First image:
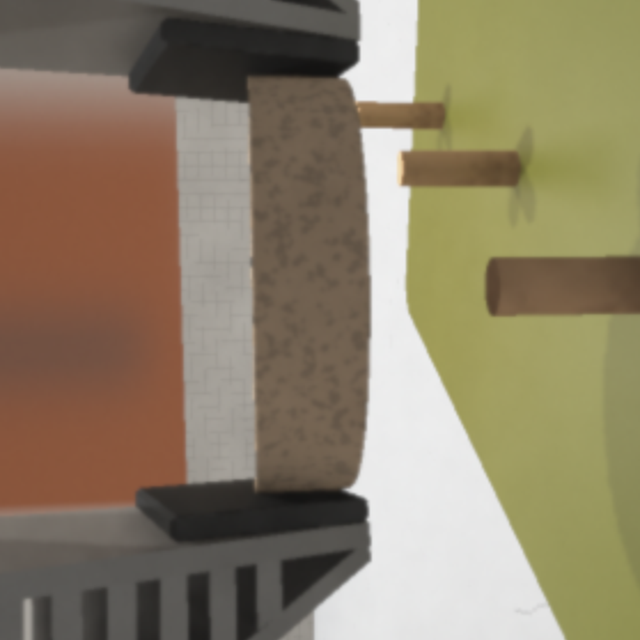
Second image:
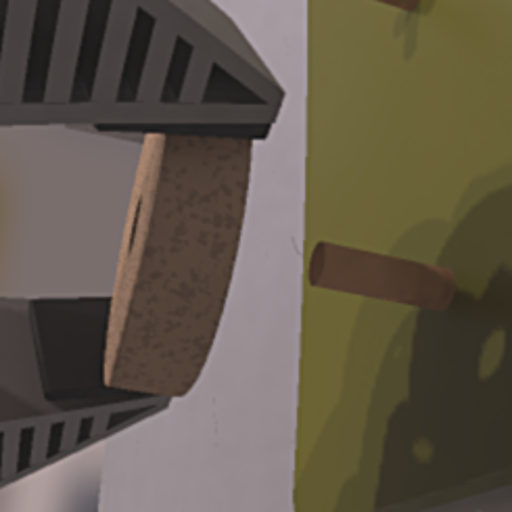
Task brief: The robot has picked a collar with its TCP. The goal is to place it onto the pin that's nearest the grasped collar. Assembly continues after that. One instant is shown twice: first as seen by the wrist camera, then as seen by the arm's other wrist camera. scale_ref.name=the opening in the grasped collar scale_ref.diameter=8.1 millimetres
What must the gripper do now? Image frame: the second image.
It's lined up and straight, so push it straight on.
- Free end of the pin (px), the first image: (492, 286)
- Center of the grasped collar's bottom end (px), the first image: (345, 285)
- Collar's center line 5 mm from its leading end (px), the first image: (295, 286)
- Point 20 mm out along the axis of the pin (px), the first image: (298, 289)
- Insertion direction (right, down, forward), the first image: [0.99, -0.02, 0.12]
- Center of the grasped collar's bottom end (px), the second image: (206, 240)
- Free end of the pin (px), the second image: (316, 263)
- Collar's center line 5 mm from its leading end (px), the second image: (167, 232)
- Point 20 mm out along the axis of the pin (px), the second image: (169, 233)
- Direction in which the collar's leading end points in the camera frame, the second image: [0.96, 0.19, 0.20]
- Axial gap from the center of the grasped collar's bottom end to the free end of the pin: 15 mm
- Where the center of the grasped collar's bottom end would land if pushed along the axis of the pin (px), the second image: (317, 262)
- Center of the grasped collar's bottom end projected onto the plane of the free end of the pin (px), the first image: (492, 283)
